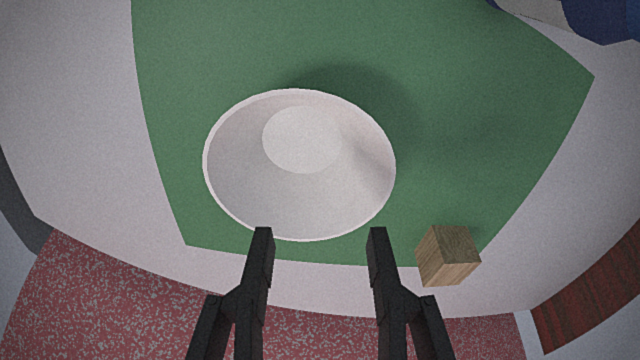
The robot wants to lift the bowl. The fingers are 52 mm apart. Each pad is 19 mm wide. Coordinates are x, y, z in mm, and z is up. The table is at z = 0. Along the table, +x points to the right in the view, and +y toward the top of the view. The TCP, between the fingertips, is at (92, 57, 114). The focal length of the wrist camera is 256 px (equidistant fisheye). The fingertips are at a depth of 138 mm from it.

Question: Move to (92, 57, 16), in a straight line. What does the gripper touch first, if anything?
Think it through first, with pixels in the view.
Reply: Path of the gripper's tip: (320, 238) to (320, 141)
Height above the table: 114 mm to 16 mm
After 78 mm, a finger hits the bowl at (366, 146).
Answer: The bowl

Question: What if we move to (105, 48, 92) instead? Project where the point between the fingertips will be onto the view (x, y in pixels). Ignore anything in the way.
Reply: (342, 218)

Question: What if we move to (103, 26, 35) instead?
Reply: (333, 183)

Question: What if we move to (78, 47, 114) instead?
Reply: (296, 247)

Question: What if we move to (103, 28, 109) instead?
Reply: (337, 257)
